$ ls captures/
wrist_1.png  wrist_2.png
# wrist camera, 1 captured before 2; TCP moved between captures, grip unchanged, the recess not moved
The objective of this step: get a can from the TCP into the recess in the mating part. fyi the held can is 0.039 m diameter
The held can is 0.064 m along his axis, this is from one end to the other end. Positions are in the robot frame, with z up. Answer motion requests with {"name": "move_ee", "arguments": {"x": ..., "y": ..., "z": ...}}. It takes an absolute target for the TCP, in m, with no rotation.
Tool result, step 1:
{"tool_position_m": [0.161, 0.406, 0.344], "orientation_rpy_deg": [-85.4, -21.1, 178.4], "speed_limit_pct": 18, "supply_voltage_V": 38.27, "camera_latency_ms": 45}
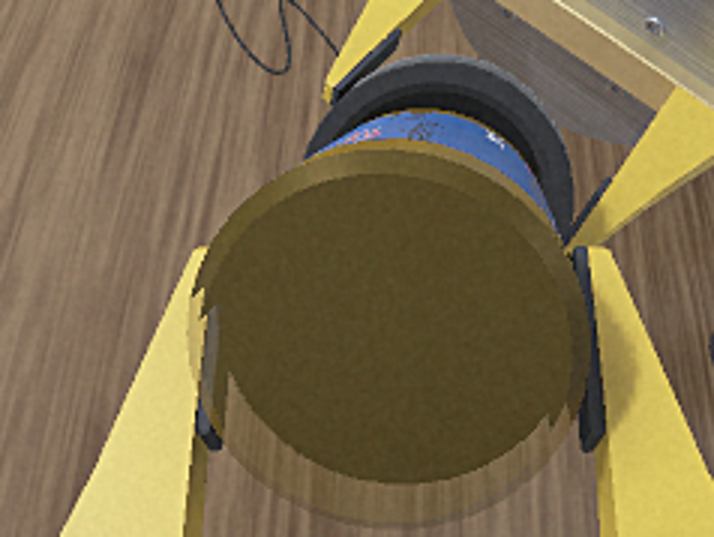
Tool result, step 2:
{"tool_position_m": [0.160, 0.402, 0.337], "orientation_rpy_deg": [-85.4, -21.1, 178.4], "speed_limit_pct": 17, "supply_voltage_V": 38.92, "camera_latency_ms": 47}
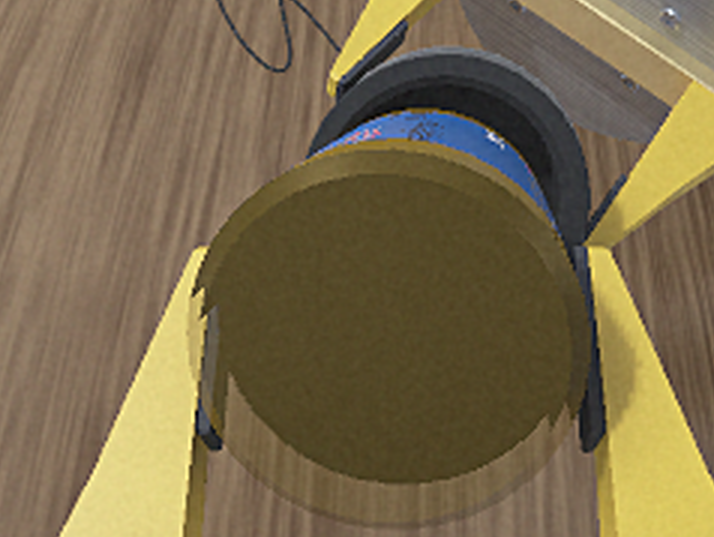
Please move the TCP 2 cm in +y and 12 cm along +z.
{"name": "move_ee", "arguments": {"x": 0.160, "y": 0.422, "z": 0.457}}
